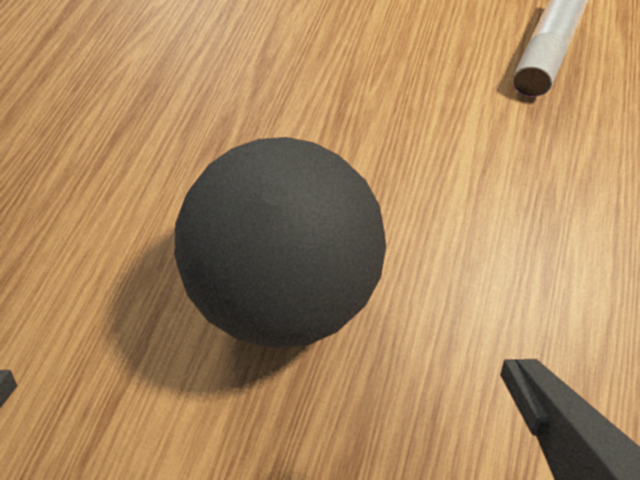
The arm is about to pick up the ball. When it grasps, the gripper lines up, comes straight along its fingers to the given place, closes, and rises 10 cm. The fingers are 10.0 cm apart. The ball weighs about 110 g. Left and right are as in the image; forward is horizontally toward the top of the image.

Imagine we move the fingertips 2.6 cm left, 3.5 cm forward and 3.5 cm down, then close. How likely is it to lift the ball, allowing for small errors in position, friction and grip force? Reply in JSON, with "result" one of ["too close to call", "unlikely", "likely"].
{"result": "unlikely"}

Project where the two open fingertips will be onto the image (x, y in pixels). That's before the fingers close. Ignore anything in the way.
(30, 266) and (355, 261)
